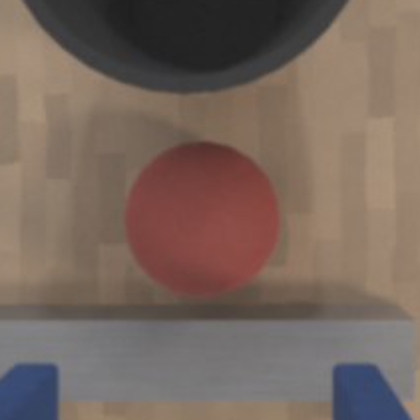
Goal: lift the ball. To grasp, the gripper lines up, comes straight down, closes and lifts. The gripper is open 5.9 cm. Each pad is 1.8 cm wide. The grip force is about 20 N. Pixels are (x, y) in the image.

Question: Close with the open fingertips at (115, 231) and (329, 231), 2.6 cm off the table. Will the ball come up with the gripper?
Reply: Yes.
